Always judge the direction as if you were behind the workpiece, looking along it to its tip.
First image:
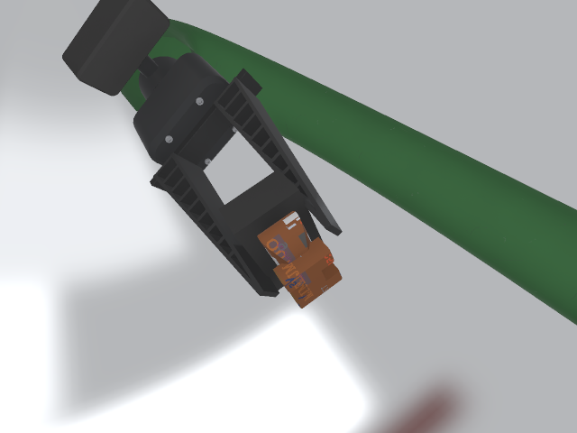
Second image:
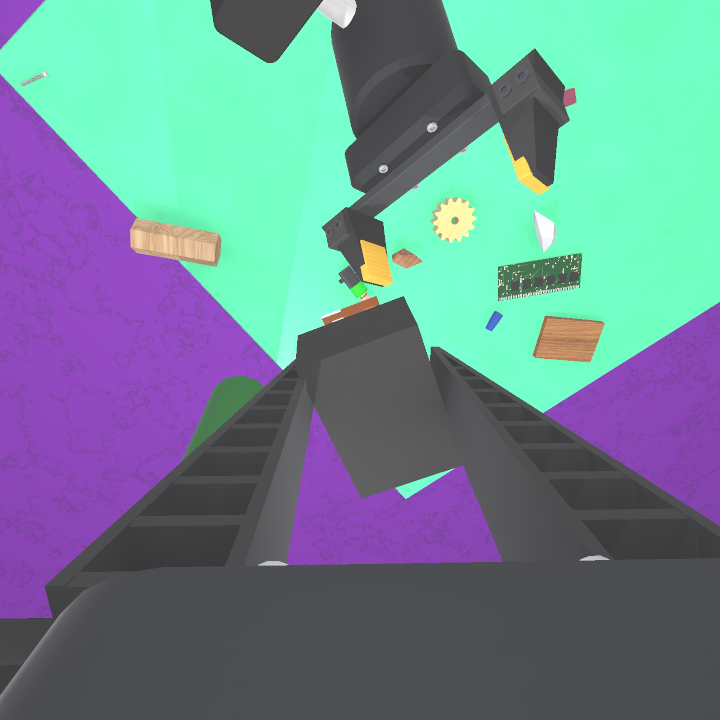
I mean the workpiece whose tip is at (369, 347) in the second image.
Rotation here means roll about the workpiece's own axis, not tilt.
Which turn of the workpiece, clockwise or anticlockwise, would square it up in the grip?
clockwise
